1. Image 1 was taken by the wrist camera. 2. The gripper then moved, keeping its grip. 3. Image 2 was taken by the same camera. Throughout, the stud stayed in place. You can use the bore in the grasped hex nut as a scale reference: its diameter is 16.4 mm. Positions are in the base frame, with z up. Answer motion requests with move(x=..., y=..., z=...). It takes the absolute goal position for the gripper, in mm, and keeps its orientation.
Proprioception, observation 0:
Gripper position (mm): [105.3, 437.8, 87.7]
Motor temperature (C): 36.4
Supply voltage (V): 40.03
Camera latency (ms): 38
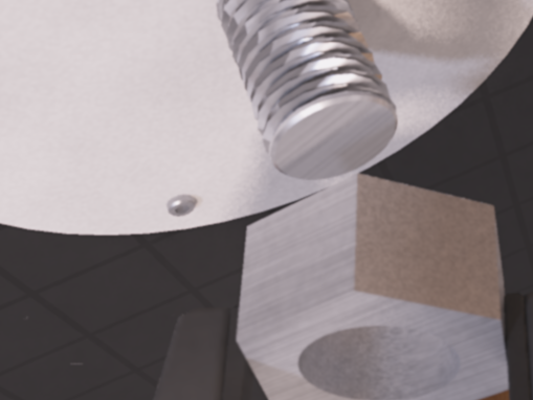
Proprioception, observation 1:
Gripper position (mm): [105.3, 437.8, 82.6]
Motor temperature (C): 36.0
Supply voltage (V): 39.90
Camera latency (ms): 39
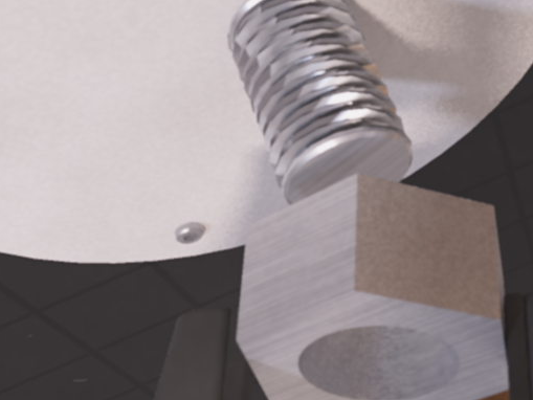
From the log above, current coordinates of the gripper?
[105.3, 437.8, 82.6]

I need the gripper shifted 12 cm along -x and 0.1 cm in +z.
move(x=-14.7, y=437.8, z=83.6)

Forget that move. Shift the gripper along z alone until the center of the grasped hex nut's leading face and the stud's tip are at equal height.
move(x=105.3, y=437.8, z=72.3)
